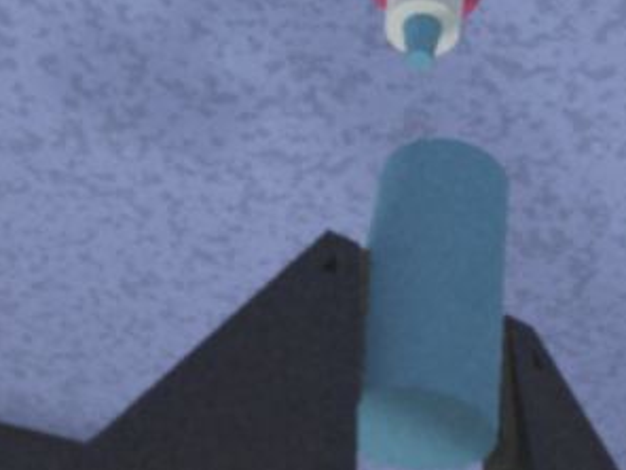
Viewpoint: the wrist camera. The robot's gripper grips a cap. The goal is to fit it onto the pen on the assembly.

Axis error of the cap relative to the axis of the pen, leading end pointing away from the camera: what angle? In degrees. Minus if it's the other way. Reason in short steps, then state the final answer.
If it were straight, the cap would be seen about 50° from end-on
It's seen about 48° from end-on
Its back end leans 50 - 48 = 2° closer to the camera, so its leading end points farther from the camera
So: 2
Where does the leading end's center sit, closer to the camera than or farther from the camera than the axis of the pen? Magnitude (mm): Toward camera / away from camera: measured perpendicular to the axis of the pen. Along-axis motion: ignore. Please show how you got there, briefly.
Leading end at (444, 182), pen at (419, 60)
Gap along the axis ≈ 24.1 mm
Pushed straight on, it lands at (450, 70)
Its miss has a component of 7.4 px farther from the camera
Scale that way ≈ 4.53 px/mm
Offset = 7.4 / 4.53 = 1.6 mm
So: farther, 1.6 mm
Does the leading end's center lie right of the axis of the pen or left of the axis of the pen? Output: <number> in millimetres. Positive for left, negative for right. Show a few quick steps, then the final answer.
Leading end at (444, 182), pen at (419, 60)
Gap along the axis ≈ 24.1 mm
Pushed straight on, it lands at (450, 70)
Its miss has a component of 31.8 px right
Scale that way ≈ 6.1 px/mm
Offset = 31.8 / 6.1 = 5.2 mm
So: -5.2
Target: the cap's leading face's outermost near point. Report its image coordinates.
(448, 137)
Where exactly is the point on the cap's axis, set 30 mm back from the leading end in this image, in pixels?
(421, 370)
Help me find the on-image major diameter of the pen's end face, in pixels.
26 px
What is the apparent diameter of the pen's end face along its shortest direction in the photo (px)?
19 px
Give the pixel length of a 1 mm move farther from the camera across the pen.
4.6
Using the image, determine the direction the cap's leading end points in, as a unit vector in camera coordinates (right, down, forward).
[0.11, -0.64, 0.76]
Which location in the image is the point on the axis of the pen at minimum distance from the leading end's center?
(408, 172)
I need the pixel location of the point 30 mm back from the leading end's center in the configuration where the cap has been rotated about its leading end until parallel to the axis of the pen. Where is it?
(433, 375)
